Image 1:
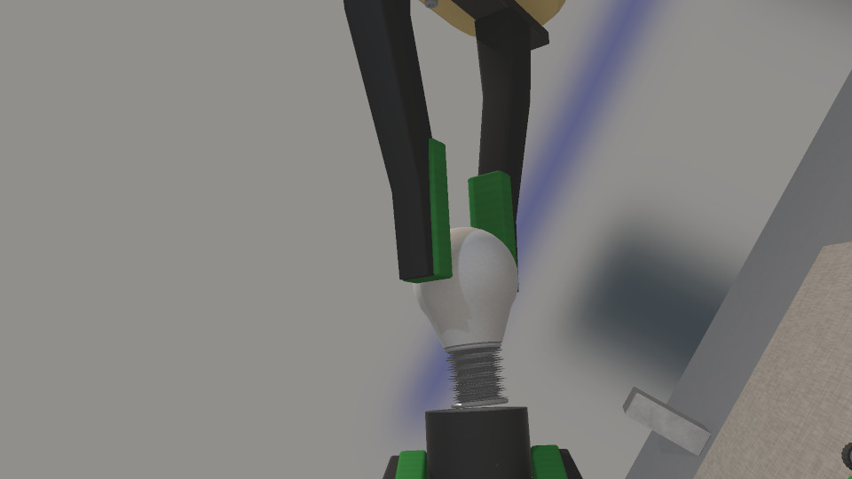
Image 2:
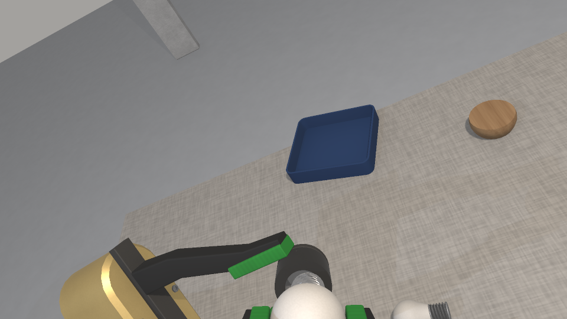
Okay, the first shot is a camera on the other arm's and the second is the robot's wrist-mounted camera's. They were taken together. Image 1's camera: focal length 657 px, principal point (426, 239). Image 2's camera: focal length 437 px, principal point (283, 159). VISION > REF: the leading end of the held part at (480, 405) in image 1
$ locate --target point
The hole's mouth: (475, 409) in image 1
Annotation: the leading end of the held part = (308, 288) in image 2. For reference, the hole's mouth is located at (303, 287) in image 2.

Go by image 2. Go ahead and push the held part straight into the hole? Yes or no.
No. Swing the held part's tail end 3° away from the camera, pivoting on its leading end. Shift the held part 2.3 mm left. Then slide it straight in.

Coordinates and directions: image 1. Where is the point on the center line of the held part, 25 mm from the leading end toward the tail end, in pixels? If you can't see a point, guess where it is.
(469, 317)

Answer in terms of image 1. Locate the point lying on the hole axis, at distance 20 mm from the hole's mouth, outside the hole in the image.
(471, 337)

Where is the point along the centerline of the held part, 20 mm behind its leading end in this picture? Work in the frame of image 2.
(307, 305)

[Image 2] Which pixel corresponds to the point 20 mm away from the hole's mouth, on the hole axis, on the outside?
(303, 307)

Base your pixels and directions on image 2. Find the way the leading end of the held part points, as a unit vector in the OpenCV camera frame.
[0.06, -0.10, 0.99]

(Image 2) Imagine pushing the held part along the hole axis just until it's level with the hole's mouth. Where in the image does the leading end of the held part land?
(308, 287)

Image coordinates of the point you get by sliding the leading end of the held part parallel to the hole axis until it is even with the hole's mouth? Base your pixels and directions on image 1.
(480, 408)
